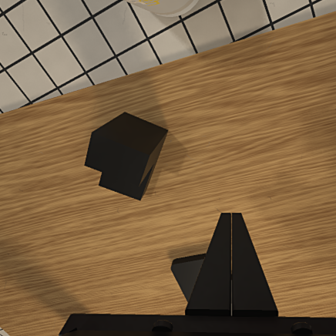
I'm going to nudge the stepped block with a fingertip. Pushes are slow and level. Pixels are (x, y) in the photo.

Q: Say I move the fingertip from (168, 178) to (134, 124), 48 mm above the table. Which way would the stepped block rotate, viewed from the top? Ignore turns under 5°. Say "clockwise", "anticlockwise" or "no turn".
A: anticlockwise
